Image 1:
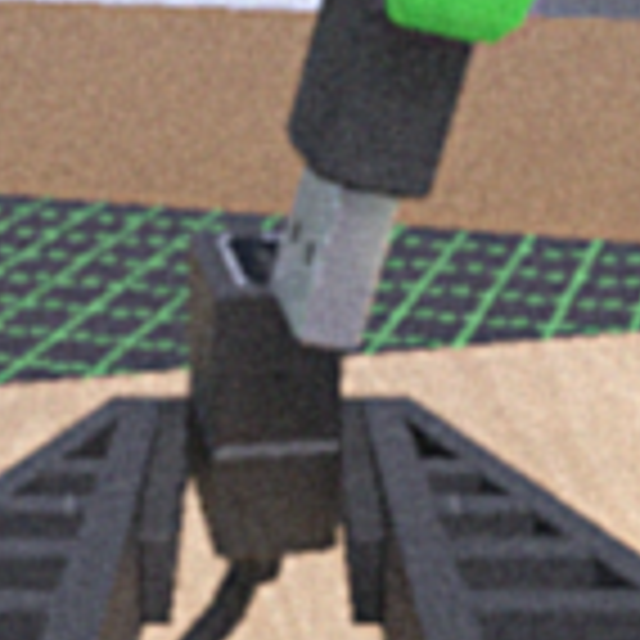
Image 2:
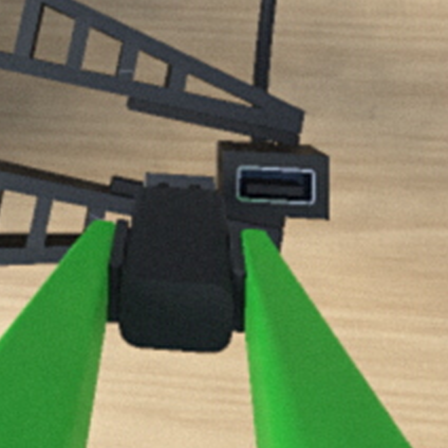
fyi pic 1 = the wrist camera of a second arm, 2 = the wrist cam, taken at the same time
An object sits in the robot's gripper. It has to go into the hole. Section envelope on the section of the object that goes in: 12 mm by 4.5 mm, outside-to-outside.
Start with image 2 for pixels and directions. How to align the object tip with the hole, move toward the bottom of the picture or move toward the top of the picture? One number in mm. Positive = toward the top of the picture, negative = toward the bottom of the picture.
+0.3

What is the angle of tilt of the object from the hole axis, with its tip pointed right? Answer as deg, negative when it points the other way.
+1

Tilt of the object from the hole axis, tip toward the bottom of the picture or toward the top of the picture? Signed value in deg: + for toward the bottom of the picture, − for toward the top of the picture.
-14

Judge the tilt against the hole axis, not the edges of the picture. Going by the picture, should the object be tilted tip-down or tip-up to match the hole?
tip-down
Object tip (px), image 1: (311, 317)
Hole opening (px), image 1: (262, 259)
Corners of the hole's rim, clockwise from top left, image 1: (221, 238), (278, 236), (305, 282), (244, 284)
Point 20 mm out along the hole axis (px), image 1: (265, 24)
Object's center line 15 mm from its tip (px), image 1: (365, 129)
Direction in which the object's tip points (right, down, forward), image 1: [-0.25, 0.92, 0.30]
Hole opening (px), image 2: (275, 185)
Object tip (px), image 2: (179, 186)
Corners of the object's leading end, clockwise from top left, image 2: (145, 171), (214, 175), (213, 201), (144, 196)
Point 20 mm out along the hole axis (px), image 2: (290, 202)
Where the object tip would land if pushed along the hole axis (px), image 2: (179, 185)
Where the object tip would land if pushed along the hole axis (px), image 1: (311, 326)
